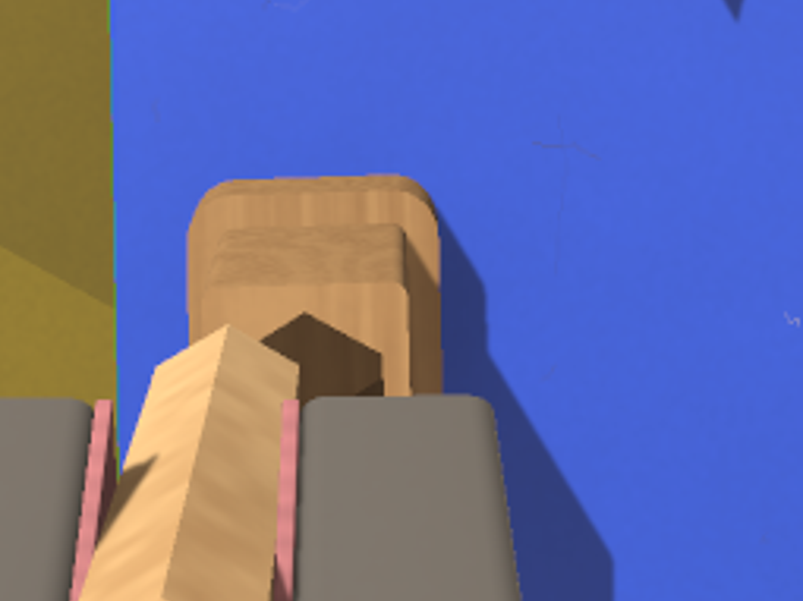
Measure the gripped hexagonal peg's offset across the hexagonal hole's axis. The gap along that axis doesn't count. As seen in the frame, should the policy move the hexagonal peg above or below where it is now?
Below
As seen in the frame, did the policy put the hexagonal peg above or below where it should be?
Above
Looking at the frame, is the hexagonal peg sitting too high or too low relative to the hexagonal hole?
Too high
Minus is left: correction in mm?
4 mm
